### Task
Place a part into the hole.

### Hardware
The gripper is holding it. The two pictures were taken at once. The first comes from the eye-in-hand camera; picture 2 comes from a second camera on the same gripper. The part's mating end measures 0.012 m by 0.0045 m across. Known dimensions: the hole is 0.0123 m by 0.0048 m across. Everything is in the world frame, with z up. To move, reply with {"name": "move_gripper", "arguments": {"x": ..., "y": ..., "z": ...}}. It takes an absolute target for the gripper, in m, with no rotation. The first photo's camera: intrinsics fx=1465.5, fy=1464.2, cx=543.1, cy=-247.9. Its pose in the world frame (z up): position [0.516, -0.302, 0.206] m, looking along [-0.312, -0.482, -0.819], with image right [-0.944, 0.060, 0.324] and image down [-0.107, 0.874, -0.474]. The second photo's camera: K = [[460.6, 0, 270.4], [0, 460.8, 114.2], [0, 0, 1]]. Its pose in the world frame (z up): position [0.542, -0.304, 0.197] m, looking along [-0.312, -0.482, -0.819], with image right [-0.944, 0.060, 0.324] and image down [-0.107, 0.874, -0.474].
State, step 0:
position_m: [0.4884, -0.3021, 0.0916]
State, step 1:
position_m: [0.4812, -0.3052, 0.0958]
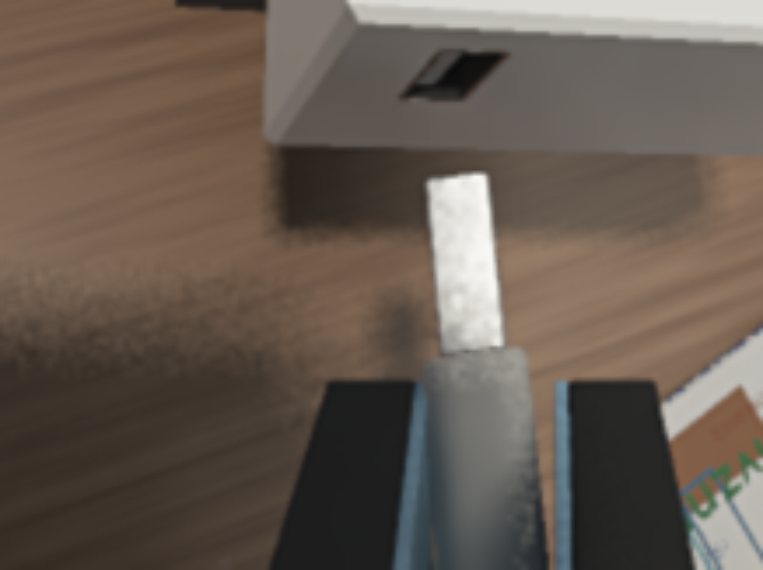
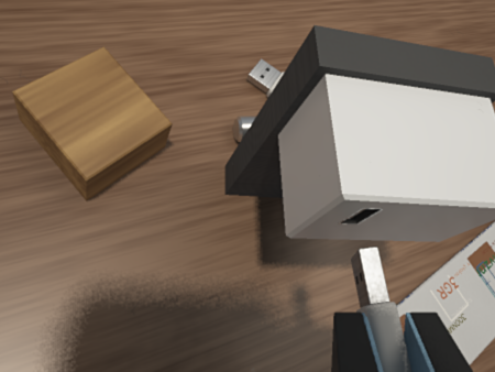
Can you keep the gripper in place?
{"name": "move_gripper", "arguments": {"x": 0.4812, "y": -0.3052, "z": 0.0958}}

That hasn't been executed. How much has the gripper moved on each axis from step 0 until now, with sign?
[-0.0072, -0.0031, 0.0042]
